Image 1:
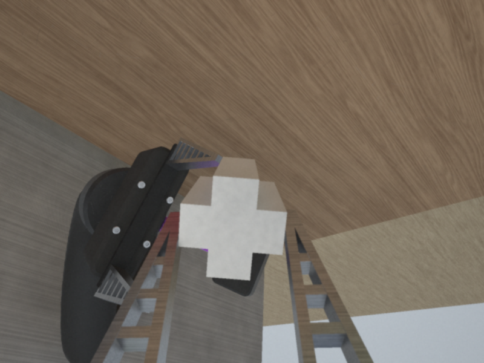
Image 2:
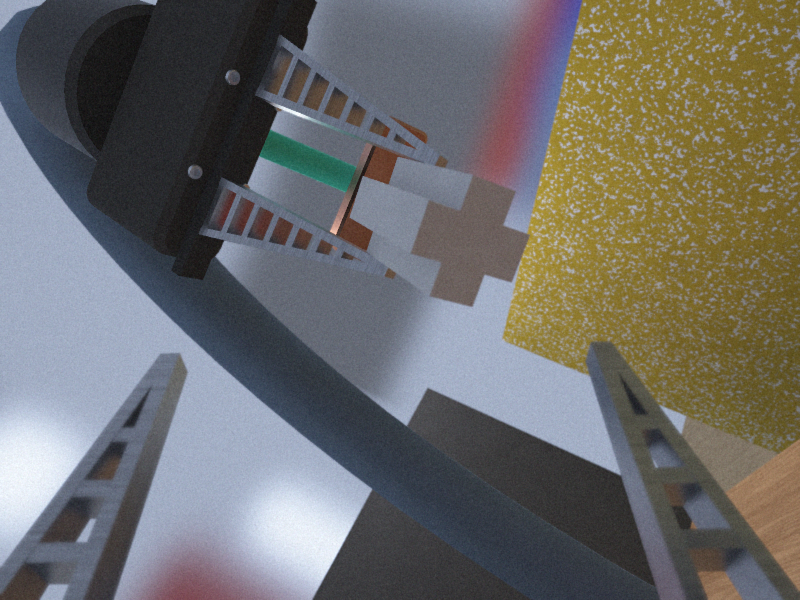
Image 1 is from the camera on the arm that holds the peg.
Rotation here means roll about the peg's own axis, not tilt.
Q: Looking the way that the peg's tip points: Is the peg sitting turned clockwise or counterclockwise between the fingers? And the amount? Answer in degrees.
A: 6.4 degrees clockwise

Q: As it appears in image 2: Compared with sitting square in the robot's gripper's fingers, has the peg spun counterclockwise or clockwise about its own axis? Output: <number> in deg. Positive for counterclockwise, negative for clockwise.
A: +6.4

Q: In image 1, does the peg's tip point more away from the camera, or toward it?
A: Away

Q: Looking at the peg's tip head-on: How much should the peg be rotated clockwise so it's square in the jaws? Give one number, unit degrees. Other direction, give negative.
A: +6.4
